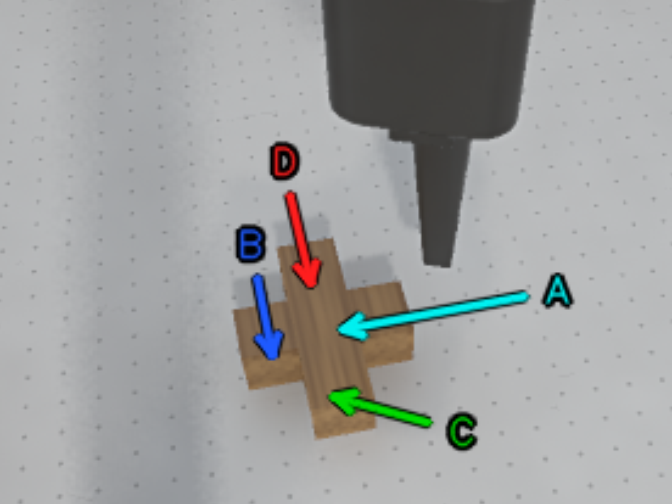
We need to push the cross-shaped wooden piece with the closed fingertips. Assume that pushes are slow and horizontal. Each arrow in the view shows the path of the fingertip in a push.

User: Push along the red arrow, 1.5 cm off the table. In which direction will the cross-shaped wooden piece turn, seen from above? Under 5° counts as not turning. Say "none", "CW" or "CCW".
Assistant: none
